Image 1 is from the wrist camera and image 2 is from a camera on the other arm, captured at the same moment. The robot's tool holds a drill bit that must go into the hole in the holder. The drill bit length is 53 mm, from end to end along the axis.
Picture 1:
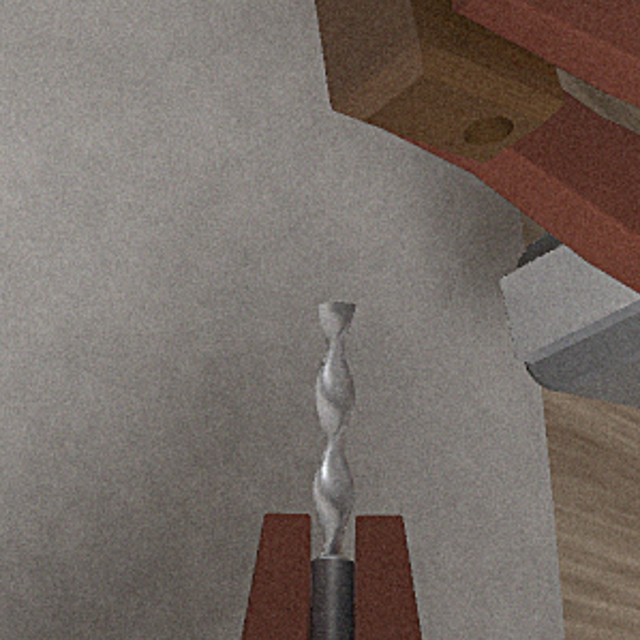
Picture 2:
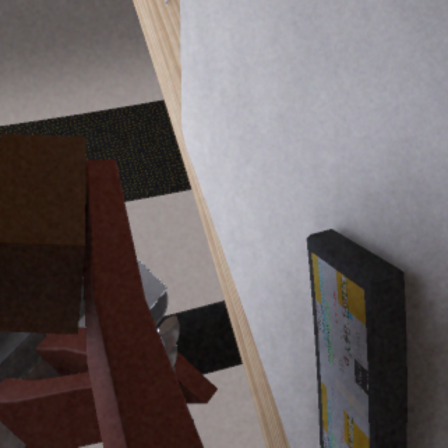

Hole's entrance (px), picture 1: [488, 131]
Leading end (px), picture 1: [336, 305]
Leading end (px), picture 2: [168, 324]
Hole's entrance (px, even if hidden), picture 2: [35, 306]
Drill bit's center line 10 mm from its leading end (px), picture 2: [166, 345]
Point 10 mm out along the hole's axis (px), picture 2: [35, 335]
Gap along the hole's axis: 10.8 mm
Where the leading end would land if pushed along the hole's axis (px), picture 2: [176, 292]
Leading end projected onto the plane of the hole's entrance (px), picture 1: [325, 223]
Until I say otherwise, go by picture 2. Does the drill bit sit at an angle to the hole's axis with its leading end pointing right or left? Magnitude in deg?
Left, 6°
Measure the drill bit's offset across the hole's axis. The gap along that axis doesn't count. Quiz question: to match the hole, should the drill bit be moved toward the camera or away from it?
Toward it
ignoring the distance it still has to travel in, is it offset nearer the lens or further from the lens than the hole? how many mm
further from the lens, 6.2 mm
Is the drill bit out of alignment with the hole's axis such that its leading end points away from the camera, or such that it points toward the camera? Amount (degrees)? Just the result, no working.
Toward, 6°
